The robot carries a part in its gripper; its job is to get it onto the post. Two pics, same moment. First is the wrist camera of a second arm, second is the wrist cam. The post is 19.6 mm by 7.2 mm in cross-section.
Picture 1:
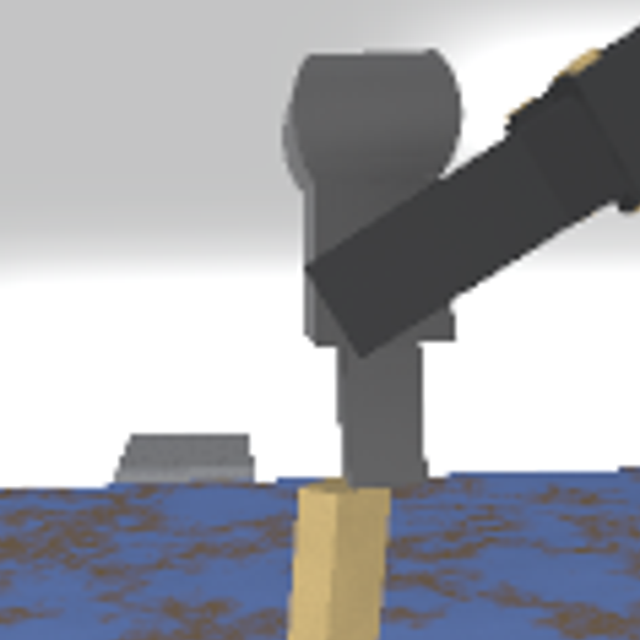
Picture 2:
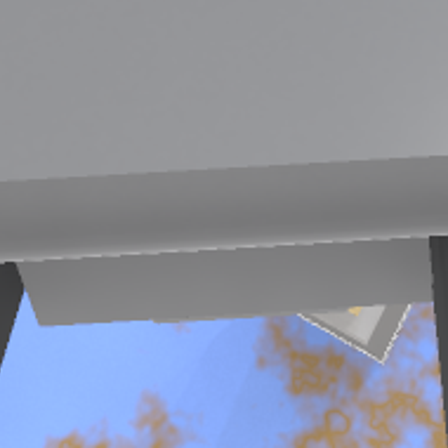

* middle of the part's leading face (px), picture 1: x=382, y=477
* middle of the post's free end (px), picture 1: x=347, y=481
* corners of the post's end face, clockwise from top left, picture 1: x=299, y=487, x=355, y=469, x=392, y=476, x=338, y=495
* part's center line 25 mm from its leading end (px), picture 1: x=374, y=323
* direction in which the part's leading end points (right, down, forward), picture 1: [0.05, 0.98, 0.19]
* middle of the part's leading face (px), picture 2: x=250, y=267
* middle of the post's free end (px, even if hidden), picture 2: x=279, y=223
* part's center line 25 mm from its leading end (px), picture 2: x=235, y=207
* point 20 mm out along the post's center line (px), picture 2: x=257, y=196
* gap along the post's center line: 2.0 mm
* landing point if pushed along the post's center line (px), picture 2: x=252, y=268
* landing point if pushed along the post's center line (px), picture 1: x=381, y=488
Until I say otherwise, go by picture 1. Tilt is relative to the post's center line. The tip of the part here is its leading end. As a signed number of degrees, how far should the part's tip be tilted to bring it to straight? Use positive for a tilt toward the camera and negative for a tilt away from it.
-4°
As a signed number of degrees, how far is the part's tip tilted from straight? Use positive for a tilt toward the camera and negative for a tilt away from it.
+4°
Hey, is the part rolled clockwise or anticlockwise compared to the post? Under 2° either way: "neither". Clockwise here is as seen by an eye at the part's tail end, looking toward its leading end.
anticlockwise
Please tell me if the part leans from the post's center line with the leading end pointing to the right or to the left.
right
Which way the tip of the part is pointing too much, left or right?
It points too much to the right.
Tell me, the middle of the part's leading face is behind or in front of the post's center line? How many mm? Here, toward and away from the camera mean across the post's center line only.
3.2 mm in front
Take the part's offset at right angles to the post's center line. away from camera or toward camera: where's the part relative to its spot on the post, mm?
toward camera, 3.2 mm
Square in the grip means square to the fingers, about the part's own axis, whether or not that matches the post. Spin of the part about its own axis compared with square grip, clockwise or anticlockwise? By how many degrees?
3° anticlockwise
